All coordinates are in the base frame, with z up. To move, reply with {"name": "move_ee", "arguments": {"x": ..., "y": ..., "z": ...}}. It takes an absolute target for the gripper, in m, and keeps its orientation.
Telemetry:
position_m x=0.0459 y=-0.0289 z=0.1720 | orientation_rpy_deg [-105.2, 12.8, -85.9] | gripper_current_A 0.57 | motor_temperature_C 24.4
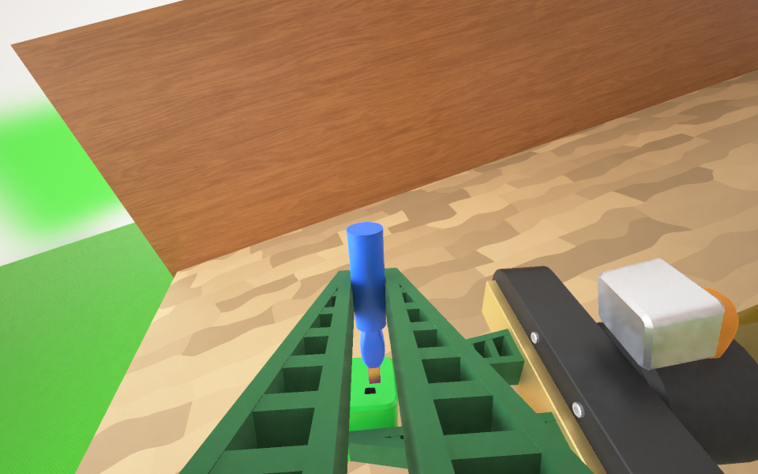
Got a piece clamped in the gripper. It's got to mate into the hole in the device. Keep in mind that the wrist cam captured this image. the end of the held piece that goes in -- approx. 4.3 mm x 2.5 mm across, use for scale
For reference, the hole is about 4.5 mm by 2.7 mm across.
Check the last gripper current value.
0.57 A
